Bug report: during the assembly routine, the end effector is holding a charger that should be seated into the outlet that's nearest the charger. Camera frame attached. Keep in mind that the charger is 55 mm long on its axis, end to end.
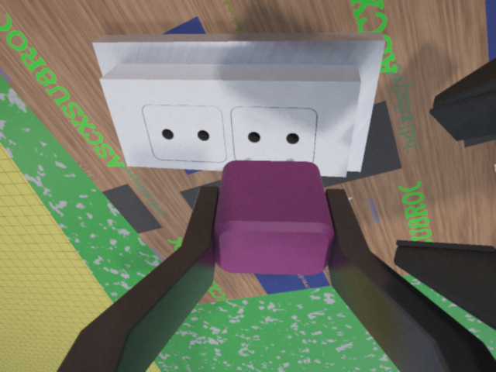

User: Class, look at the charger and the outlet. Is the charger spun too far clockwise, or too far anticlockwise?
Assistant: clockwise
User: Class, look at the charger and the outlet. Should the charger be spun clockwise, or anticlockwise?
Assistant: anticlockwise
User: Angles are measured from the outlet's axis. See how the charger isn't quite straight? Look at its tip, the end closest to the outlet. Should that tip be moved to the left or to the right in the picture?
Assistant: Right
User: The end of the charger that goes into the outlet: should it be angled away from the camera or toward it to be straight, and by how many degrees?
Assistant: Toward the camera, 2°
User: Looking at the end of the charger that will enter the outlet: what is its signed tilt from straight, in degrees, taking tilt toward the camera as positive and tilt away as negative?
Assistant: -2°
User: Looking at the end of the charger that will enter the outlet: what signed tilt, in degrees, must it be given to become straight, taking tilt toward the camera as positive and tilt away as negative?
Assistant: 2°
